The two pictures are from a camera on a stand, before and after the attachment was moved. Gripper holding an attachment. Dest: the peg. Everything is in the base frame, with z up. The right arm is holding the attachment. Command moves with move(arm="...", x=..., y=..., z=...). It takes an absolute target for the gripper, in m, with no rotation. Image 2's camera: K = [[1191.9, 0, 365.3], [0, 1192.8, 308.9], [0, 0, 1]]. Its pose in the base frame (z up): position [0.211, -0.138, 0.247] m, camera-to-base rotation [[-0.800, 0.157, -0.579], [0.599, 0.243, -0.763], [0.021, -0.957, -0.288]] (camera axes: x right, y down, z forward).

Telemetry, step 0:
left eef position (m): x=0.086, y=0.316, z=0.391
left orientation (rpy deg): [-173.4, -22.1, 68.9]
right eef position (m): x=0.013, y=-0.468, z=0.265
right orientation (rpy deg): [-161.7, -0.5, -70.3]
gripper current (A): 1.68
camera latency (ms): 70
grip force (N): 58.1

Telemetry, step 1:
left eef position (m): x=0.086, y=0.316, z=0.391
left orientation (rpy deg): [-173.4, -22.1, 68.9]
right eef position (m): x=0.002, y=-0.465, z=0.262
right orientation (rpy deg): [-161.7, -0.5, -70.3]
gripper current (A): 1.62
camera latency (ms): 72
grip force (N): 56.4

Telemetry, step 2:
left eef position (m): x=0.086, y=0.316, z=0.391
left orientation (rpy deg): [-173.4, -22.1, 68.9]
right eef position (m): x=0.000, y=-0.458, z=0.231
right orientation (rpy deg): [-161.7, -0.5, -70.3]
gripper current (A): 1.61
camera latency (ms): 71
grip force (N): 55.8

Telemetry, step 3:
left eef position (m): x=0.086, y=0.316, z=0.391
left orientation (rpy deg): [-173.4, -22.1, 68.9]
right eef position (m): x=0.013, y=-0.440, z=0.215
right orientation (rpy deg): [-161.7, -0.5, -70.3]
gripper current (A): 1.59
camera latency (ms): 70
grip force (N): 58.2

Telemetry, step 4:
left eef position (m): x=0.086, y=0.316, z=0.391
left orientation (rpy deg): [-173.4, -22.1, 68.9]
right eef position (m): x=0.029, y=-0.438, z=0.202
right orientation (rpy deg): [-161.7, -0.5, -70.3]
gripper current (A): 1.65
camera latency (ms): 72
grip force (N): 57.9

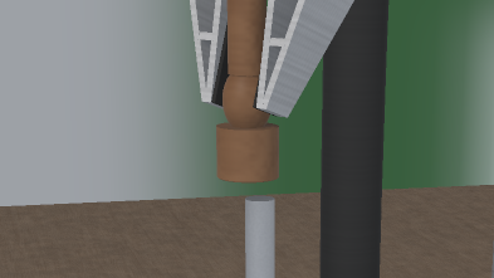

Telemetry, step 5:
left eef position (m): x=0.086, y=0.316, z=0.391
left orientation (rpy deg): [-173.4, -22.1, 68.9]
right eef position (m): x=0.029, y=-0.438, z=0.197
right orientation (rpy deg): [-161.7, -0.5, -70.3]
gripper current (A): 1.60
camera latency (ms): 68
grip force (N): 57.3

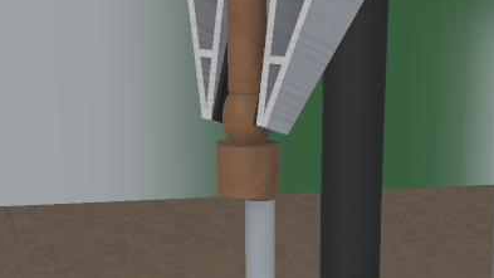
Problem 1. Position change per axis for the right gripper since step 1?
x=0.027, y=0.027, z=-0.065
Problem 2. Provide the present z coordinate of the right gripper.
0.197 m
